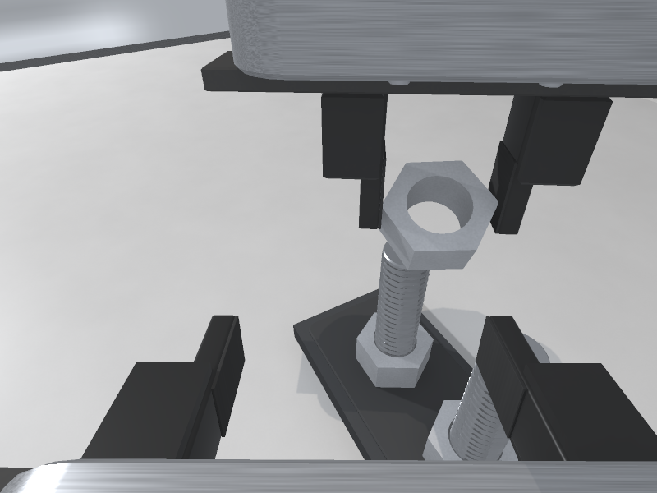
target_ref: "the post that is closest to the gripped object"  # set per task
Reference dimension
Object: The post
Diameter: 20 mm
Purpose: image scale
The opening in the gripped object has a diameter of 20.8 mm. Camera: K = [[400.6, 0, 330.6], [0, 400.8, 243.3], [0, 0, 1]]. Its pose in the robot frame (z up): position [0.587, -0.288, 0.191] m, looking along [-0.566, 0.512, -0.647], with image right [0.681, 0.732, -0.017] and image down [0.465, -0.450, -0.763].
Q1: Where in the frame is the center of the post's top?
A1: (407, 250)
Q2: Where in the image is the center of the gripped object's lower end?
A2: (430, 227)
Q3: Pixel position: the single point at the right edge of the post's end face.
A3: (431, 254)
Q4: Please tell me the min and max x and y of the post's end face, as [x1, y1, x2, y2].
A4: [384, 236, 431, 266]
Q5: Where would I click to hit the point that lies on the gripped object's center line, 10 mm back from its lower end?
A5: (435, 214)
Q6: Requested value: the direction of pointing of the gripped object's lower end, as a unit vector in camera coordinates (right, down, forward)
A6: [0.06, 0.40, 0.92]
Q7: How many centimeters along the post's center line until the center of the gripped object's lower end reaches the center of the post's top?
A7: 1.6 cm
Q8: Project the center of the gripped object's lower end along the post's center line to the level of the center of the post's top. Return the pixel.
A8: (424, 260)
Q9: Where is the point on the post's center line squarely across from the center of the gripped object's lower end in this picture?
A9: (412, 217)
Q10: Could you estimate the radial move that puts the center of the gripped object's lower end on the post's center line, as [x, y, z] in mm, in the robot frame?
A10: [-8.0, -0.1, 0.0]
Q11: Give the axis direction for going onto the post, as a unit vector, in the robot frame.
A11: [0.00, 0.00, -1.00]
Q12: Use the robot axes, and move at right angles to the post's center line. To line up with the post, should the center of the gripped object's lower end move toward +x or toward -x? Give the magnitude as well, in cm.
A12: 0.8 cm -x
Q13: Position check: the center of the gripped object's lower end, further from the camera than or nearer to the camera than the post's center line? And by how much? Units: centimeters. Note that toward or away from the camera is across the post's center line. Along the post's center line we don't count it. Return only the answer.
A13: 0.4 cm nearer
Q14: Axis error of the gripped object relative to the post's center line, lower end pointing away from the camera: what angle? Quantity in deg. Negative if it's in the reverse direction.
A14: 26
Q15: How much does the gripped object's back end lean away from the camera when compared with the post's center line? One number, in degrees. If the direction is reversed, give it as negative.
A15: -26
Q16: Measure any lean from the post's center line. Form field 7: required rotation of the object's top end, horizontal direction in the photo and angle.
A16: Left, 4°
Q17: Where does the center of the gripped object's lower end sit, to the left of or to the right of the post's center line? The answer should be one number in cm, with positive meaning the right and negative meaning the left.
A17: 0.7
